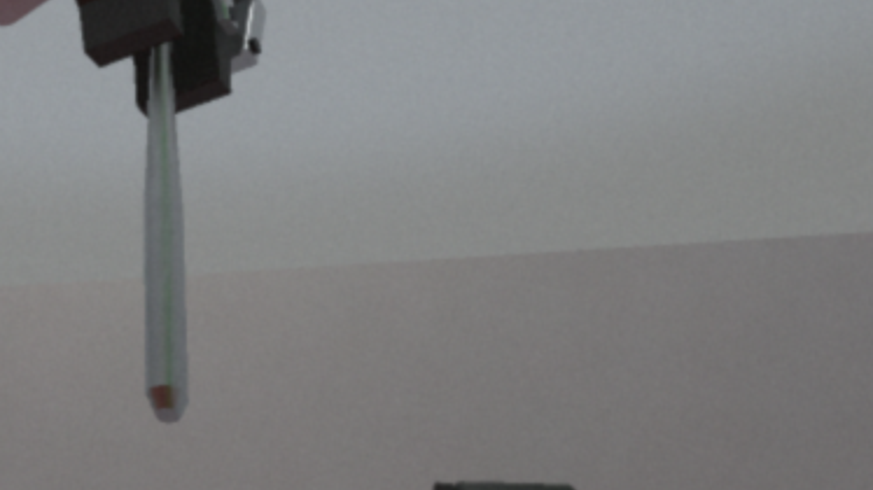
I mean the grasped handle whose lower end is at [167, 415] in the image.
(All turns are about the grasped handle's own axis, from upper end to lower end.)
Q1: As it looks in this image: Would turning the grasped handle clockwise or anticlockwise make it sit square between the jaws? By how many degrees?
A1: anticlockwise, 14.6°

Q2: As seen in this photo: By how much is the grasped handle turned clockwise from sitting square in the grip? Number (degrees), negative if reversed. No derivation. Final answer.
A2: 14.6

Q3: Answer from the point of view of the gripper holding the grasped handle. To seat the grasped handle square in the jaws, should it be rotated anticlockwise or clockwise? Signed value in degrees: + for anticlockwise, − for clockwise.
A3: -14.6

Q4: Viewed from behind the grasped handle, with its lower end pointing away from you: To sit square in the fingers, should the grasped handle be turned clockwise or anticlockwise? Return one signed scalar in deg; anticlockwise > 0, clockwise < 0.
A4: -14.6
